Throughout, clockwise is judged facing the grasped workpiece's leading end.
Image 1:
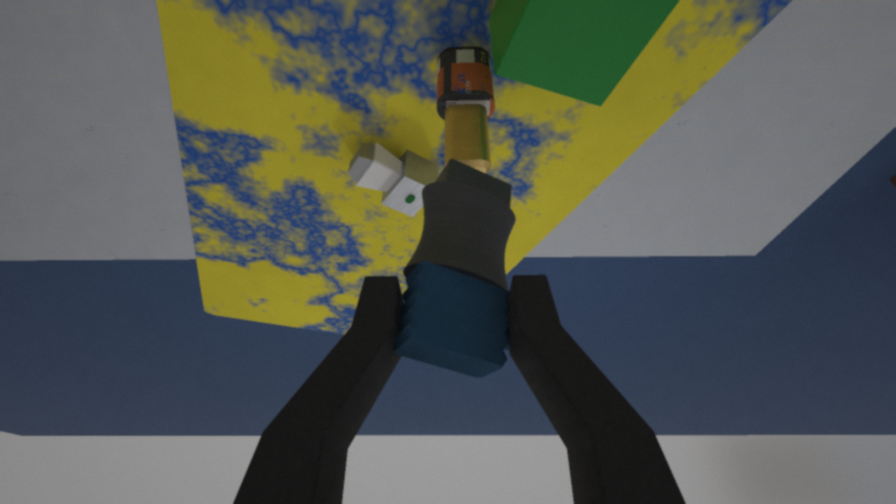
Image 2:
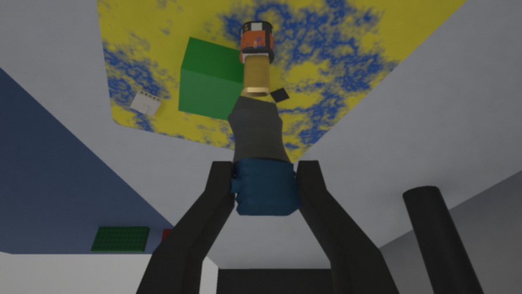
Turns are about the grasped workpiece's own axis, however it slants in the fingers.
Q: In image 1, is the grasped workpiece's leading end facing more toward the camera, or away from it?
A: Away
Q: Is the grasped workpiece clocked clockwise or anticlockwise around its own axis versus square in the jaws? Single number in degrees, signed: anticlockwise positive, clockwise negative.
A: 26
